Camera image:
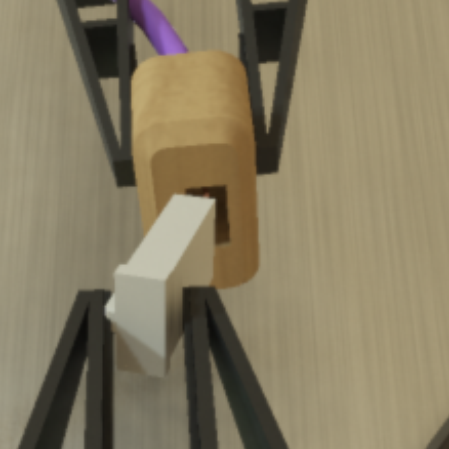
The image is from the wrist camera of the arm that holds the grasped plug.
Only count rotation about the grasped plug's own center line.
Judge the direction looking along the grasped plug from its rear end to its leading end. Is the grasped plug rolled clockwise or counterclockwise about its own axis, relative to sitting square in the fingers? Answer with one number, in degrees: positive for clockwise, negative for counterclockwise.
+2
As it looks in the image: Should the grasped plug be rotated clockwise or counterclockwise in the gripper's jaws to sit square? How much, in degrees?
2 degrees counterclockwise
